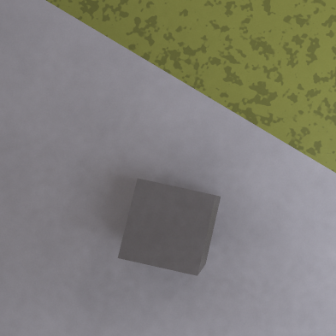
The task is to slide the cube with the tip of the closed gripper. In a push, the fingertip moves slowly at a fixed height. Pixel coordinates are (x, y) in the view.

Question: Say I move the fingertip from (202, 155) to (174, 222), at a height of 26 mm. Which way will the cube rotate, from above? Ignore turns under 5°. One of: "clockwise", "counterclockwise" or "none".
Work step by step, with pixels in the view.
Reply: In the view, it goes mostly down.
The center of mass is at (174, 224).
The push's line passes through the center of mass.
Pushing down, through the center of mass, slides it with almost no turn.
Answer: none
